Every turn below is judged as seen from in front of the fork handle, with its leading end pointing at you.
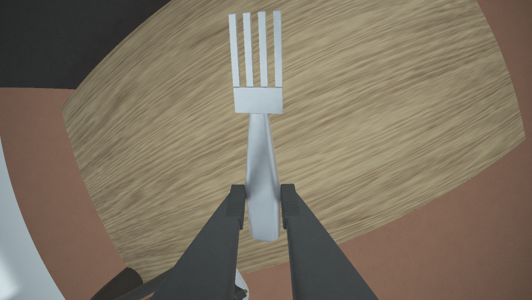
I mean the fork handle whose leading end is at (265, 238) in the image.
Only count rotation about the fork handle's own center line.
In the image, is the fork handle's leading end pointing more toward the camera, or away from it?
Away
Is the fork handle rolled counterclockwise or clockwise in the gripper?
Counterclockwise
